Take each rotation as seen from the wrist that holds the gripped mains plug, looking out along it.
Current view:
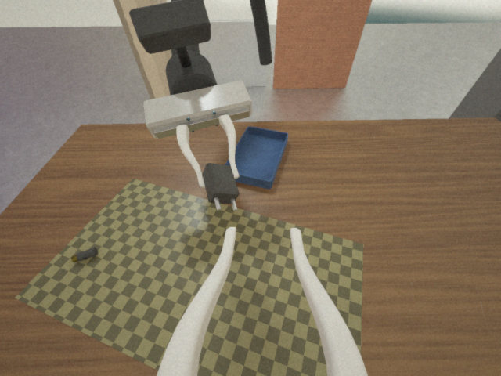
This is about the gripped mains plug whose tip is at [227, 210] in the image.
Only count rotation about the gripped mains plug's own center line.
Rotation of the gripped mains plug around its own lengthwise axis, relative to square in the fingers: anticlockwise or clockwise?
anticlockwise

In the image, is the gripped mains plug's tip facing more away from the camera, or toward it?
toward

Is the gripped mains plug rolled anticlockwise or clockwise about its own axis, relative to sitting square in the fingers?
anticlockwise
